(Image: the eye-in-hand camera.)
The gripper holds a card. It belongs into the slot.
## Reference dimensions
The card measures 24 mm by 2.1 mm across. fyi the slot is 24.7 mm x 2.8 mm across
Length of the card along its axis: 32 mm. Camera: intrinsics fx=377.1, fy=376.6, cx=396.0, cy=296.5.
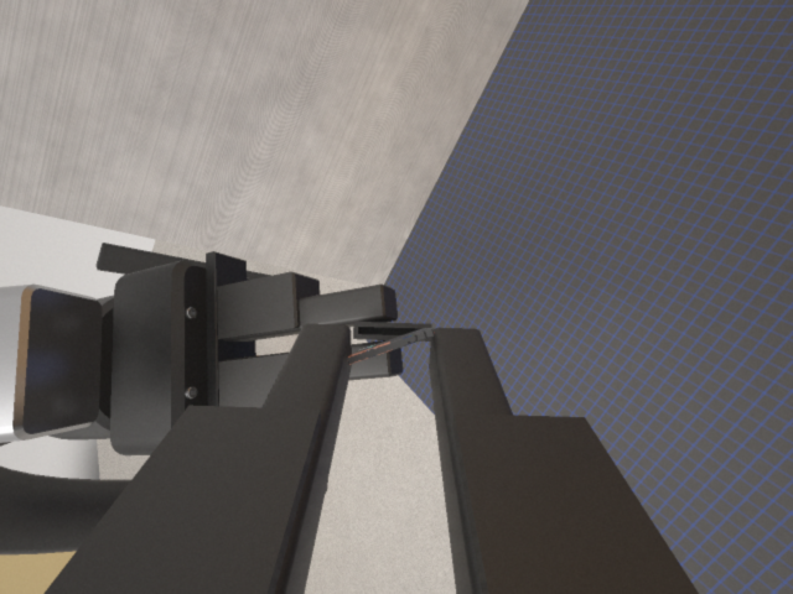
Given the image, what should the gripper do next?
Swing the card's back end 2° toward the top of the picture, pivoting on its leading end. Turn it 20° clockwise, as seen from its back end. Move the card 0.004 m toward the top of the picture. Then push it straight in.
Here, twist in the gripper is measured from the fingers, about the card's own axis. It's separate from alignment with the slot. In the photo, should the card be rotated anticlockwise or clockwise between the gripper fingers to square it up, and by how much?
It should be rotated 20° clockwise between the fingers.
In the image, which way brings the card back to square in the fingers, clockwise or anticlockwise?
clockwise
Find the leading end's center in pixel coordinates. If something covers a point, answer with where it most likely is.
(391, 342)
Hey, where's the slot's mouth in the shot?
(392, 331)
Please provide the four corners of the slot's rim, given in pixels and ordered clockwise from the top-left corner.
(358, 326), (426, 328), (426, 336), (358, 334)
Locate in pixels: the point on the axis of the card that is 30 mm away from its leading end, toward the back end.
(391, 346)
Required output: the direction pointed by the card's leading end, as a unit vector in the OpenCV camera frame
[-0.01, 0.08, 1.00]
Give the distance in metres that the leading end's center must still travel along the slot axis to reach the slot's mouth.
Can't tell exactly when looking along the axis: probably 0.000 to 0.014 m. A side view would help.
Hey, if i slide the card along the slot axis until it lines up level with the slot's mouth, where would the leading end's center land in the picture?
(391, 342)
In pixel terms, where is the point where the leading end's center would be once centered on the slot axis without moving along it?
(392, 331)
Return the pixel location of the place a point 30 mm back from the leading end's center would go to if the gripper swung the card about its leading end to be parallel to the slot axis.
(391, 342)
